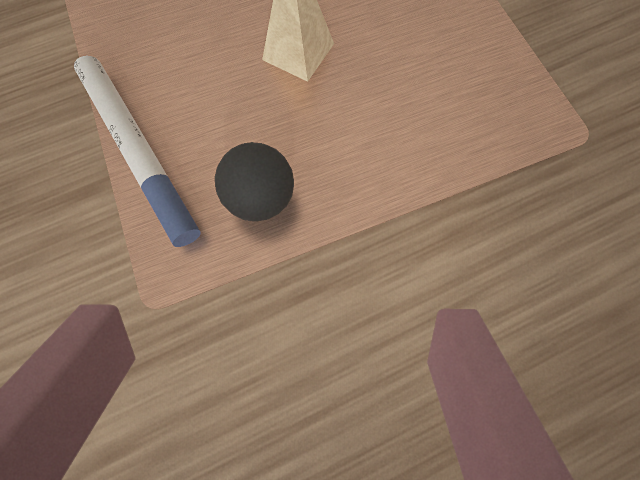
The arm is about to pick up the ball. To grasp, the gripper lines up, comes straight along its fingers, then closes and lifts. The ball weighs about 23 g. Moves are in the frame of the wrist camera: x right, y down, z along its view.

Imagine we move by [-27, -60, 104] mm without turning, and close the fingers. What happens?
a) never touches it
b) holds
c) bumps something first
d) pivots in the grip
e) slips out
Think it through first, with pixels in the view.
Open fingertips: [186, 162] and [314, 162]
Their height above the table: 33 mm
Way in: clear.
The fingers overlap it by 16 mm from their tips.
Width at the pads: 38 mm
Once gripped, the pads press on it about 30° from head-on.
Weight: about 23 g
Center of mass: [255, 182]
The pads can hold that.
Answer: b

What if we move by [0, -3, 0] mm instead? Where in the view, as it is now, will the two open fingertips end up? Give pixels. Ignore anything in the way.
[130, 318] and [433, 322]

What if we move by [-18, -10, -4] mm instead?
[32, 289] and [351, 293]

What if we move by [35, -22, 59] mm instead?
[303, 236] and [474, 238]

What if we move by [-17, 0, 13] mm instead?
[89, 320] and [348, 323]

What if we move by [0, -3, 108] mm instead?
[240, 272] and [366, 274]

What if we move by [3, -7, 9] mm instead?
[160, 293] and [433, 296]

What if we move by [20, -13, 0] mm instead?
[218, 274] and [523, 277]
